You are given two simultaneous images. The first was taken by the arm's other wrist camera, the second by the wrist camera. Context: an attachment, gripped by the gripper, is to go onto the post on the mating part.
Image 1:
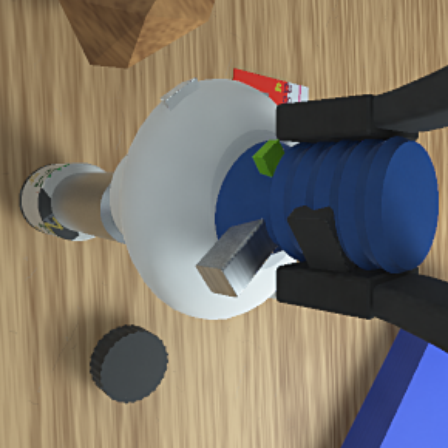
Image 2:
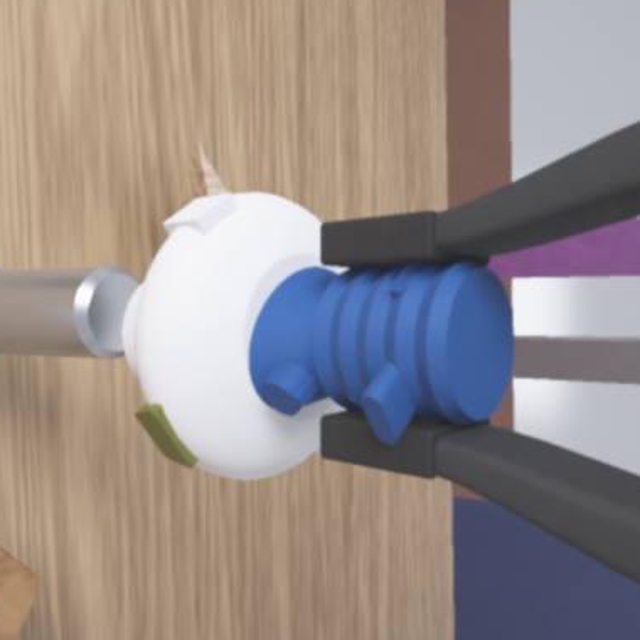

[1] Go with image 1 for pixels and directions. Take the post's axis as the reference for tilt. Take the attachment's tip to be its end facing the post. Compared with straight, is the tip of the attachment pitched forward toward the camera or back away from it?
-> The tip is pitched forward toward the camera.
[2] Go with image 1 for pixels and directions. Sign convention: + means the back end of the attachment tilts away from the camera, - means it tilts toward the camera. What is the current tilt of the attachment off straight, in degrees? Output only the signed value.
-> +12
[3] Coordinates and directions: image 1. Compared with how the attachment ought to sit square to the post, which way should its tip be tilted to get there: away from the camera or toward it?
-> Away from the camera
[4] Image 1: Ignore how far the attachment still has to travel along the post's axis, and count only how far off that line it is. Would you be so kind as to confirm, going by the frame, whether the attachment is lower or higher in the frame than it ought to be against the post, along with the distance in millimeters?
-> Higher, 4 mm
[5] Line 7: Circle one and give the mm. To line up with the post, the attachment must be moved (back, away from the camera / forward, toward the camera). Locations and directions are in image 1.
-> Back, away from the camera, 3 mm
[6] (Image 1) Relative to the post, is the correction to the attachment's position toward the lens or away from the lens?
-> Away from the lens
